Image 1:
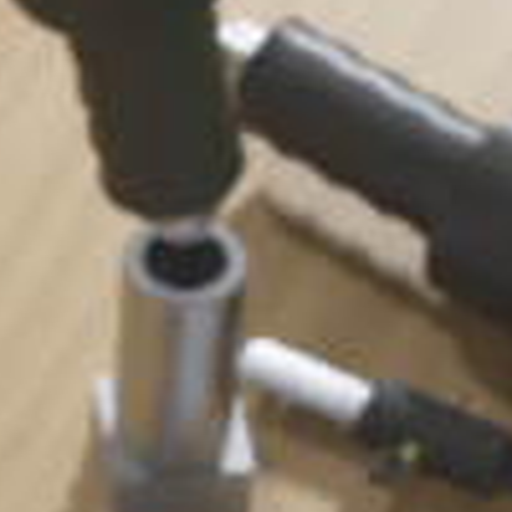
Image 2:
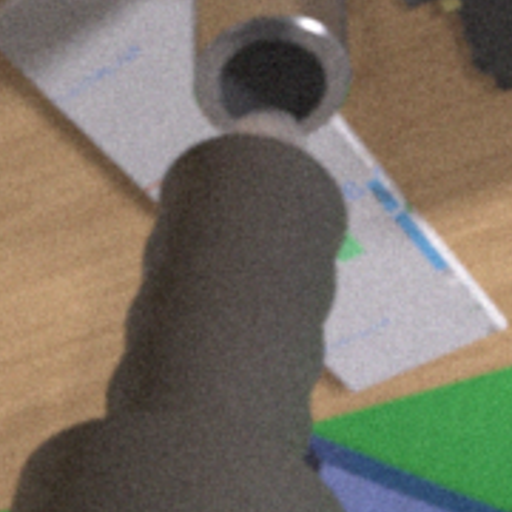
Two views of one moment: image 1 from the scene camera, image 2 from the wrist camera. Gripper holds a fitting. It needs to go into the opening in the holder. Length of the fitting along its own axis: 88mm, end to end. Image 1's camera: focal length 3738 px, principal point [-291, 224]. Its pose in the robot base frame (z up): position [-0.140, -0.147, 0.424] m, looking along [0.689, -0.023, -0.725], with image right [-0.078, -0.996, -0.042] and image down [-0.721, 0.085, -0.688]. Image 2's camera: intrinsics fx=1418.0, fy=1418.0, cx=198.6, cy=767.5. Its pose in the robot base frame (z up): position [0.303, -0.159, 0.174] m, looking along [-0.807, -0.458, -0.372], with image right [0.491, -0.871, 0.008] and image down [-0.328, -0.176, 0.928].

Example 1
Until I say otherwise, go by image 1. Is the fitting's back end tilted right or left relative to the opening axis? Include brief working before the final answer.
Tip at [185, 224]
30 mm back along its center line: [152, 75]
If it were straight, that would be at [197, 66]
The difference has a component of 44.0 px left
At about 7.74 px/mm, that's 44.0 / 7.74 = 5.7 mm
Its back end leans asin(5.7 / 30) = 11° that way, so its tip points right
Answer: Left

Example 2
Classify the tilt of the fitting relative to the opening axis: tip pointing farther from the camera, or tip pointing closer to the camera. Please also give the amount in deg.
Farther, 3°
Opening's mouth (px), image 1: [184, 258]
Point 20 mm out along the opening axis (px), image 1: [192, 156]
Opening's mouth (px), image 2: [271, 86]
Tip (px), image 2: [270, 134]
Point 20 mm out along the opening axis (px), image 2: [276, 228]
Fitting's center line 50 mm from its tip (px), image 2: [189, 501]
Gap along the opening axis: 7.0 mm
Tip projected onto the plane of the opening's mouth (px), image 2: [268, 86]
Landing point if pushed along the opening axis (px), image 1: [182, 259]

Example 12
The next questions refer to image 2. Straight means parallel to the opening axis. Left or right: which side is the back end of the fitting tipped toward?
Left
